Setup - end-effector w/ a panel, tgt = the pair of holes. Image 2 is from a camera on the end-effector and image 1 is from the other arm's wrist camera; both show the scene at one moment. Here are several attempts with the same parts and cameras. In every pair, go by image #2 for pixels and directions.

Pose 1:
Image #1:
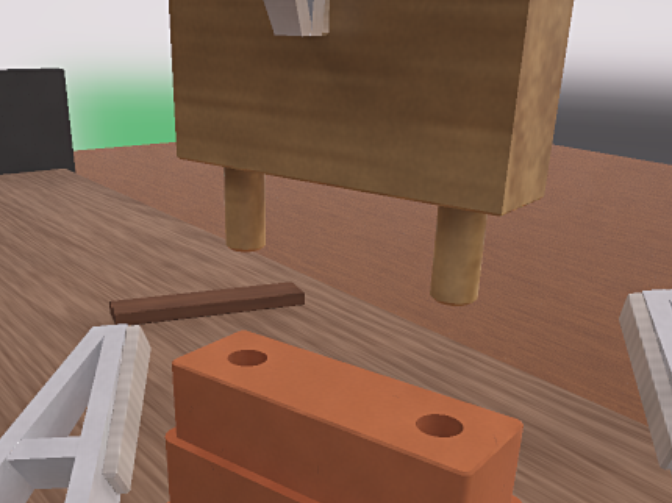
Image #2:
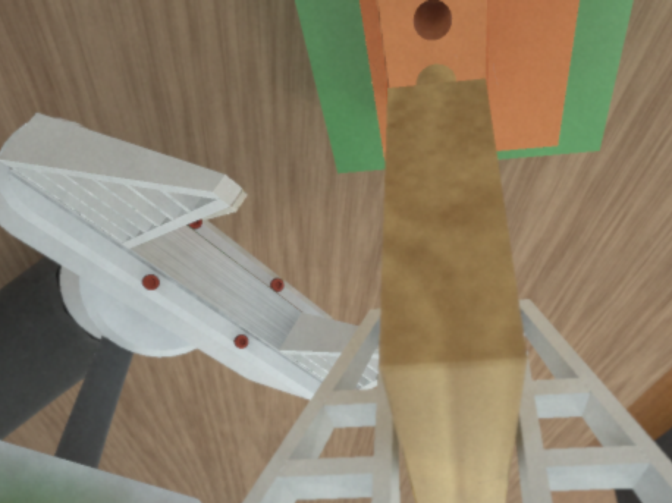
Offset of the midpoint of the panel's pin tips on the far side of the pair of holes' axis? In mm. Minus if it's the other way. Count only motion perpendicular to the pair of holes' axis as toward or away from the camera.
0.0
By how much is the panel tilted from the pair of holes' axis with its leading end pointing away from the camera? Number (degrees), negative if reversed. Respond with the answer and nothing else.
0.0
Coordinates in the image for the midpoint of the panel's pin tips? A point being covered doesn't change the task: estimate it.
(441, 178)
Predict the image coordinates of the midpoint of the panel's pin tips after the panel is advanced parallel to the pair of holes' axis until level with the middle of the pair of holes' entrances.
(438, 116)
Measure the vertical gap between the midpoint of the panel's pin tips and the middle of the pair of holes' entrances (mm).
20.0

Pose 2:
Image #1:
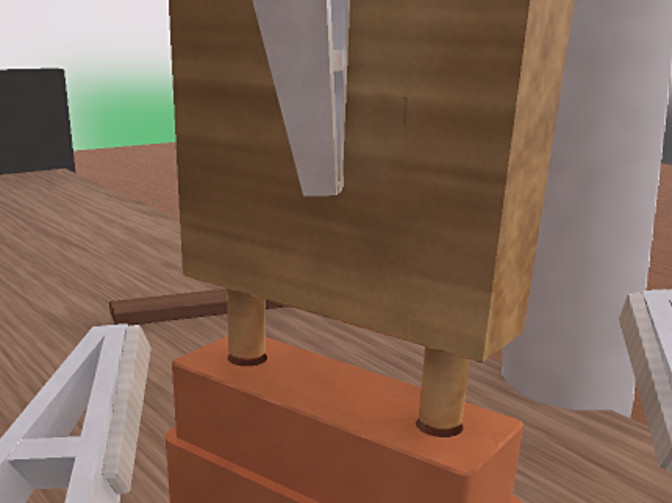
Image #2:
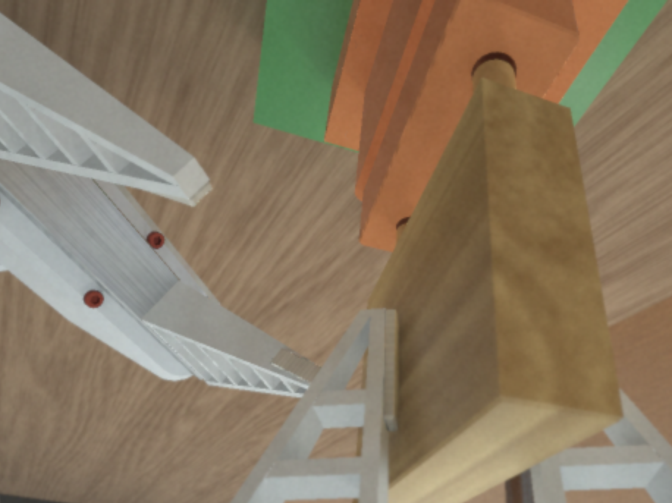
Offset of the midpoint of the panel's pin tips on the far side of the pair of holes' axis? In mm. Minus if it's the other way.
0.0
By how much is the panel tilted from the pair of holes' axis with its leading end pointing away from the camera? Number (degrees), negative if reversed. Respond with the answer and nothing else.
0.0
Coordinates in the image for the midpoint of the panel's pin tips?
(445, 166)
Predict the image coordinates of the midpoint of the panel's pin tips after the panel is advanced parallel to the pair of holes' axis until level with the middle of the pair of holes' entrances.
(445, 162)
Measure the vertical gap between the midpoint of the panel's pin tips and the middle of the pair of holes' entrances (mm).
0.9

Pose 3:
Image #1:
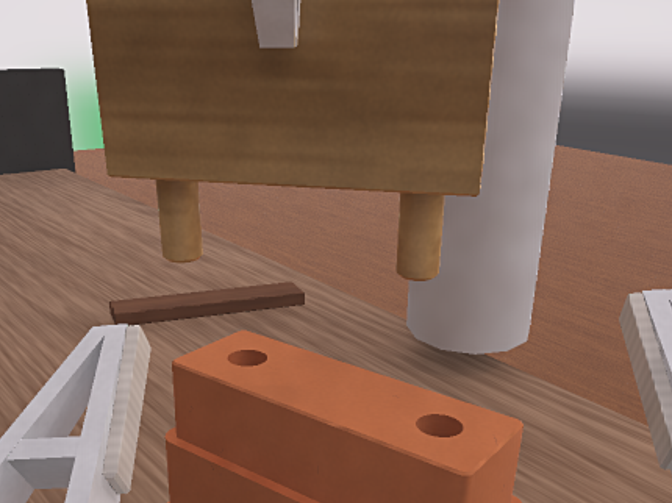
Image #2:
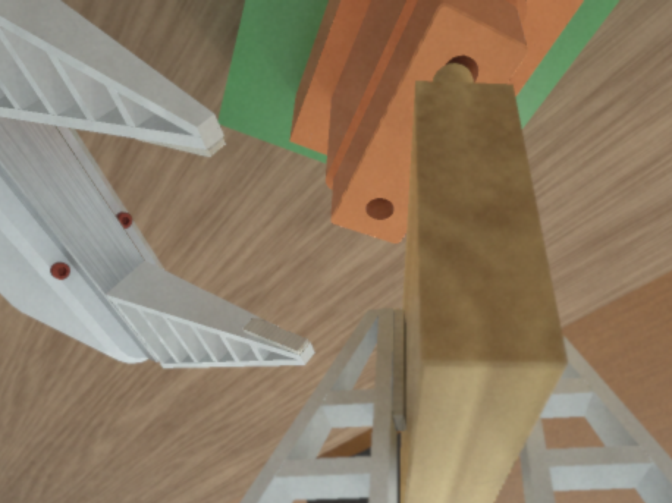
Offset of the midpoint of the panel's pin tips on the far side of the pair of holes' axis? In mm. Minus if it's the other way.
-7.2
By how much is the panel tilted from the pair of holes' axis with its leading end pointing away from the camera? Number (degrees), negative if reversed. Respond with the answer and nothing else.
1.3
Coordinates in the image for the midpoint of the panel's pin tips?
(441, 178)
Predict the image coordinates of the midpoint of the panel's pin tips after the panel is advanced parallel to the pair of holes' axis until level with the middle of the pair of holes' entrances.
(435, 117)
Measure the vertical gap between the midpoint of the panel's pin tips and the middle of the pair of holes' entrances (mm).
18.9

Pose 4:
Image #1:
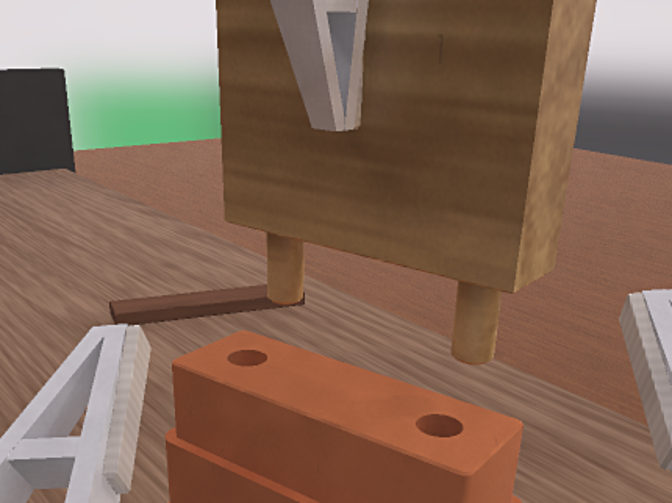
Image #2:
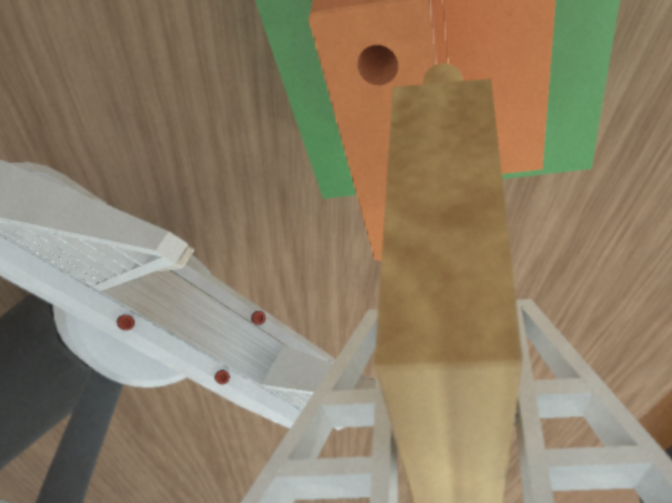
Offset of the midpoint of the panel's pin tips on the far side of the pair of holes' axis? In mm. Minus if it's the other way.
-1.4
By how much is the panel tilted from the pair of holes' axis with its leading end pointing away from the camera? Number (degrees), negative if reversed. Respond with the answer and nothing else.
-0.1
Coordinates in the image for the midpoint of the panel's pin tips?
(447, 178)
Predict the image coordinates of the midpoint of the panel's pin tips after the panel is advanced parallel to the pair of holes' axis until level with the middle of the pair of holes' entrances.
(445, 152)
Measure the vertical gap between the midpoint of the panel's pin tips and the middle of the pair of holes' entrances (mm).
7.9
